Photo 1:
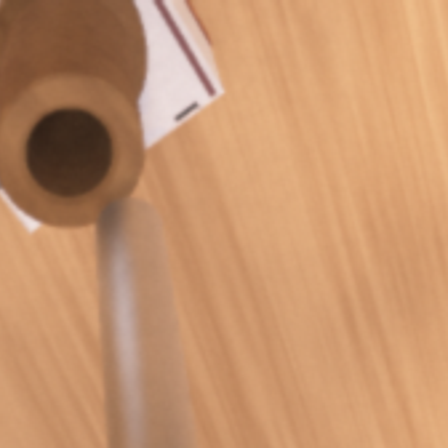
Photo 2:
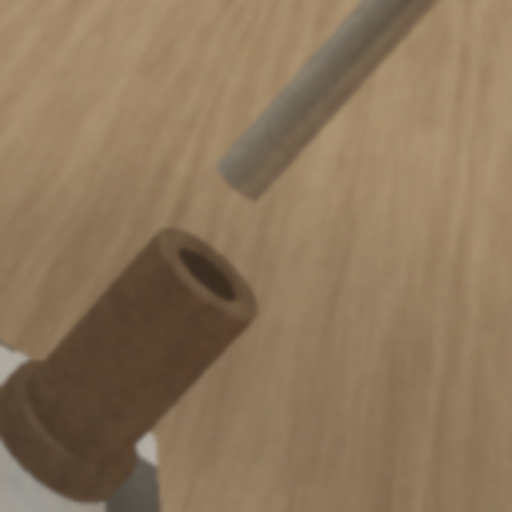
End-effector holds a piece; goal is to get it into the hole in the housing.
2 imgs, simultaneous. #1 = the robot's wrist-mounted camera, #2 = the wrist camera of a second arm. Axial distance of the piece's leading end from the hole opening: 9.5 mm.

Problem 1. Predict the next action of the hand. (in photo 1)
Shift the piece 6 mm to the left and 4 mm toward the viewer. Then push it straight in.
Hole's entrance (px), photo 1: (69, 156)
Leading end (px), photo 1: (128, 231)
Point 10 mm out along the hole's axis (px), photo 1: (70, 198)
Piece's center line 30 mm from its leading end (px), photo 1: (147, 403)
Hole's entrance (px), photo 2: (209, 271)
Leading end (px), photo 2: (237, 181)
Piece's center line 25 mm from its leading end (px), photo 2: (372, 31)
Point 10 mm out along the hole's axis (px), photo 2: (262, 213)
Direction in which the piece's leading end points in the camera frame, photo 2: [-0.63, 0.72, 0.29]
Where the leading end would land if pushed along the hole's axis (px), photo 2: (189, 235)
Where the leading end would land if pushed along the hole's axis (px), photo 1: (123, 190)
